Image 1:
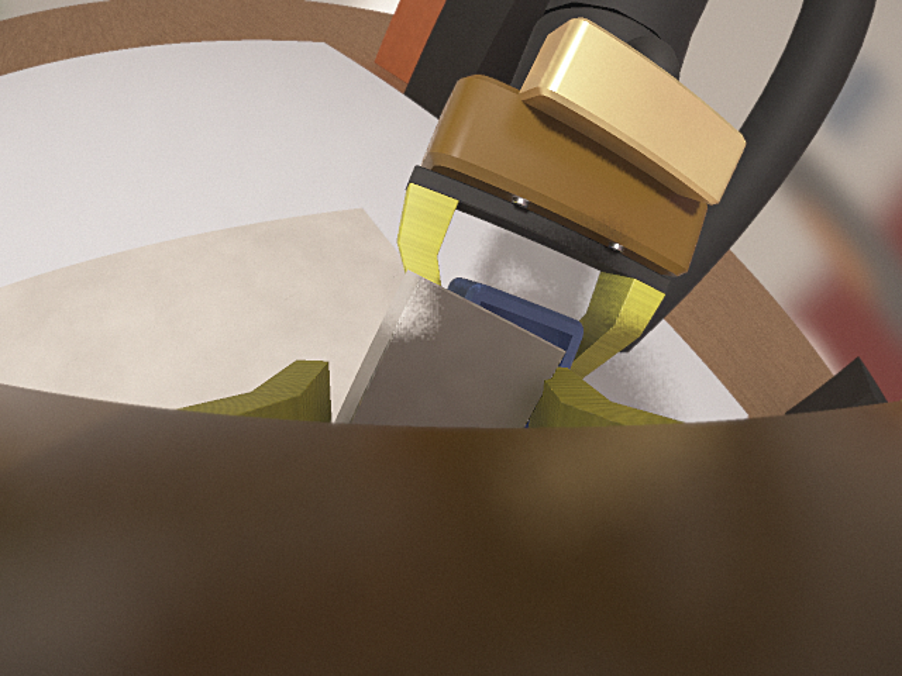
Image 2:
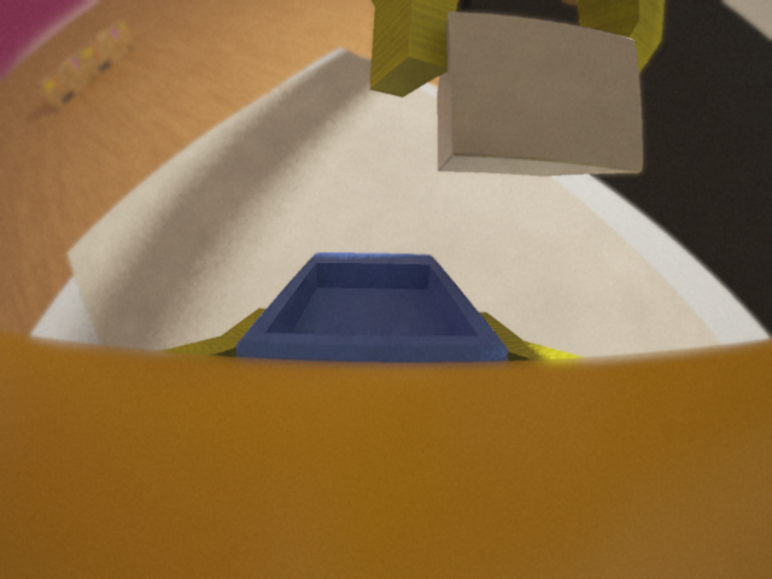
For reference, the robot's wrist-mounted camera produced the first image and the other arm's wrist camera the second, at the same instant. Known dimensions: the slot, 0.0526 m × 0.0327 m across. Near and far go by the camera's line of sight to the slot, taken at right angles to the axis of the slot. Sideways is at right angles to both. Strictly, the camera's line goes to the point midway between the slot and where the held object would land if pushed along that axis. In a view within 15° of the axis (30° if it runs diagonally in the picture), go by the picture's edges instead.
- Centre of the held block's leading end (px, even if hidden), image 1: (418, 396)
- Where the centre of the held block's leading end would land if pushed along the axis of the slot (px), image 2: (505, 291)
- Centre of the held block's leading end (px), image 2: (514, 169)
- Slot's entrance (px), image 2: (372, 288)

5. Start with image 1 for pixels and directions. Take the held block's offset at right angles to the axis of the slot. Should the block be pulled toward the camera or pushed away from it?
pushed
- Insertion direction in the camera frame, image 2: [-0.03, 0.96, 0.27]

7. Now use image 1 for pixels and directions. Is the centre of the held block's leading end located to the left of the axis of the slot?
Yes

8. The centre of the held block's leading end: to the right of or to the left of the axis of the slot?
Left
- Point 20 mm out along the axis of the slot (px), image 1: (518, 420)
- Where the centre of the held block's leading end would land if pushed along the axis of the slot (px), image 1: (410, 367)

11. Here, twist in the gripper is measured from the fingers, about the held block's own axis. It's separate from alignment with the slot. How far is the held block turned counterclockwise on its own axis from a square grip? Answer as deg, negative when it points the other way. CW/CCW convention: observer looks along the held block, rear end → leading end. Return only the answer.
-25.5

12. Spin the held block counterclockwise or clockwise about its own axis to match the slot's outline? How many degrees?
7.3 deg counterclockwise

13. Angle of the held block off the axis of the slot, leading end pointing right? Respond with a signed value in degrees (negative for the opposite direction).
-1.2

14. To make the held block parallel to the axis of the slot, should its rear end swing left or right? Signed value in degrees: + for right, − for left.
-1.2
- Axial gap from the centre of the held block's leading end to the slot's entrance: 0.0272 m
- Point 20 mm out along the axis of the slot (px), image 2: (374, 194)
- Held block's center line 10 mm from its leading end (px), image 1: (424, 412)
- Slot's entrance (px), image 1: (499, 396)
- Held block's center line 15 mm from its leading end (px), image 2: (514, 102)

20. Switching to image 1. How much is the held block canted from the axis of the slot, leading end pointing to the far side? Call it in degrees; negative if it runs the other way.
-1.6

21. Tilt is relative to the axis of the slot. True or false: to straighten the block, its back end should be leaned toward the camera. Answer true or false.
true
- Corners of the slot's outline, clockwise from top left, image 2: (316, 262), (429, 264), (478, 336), (264, 332)
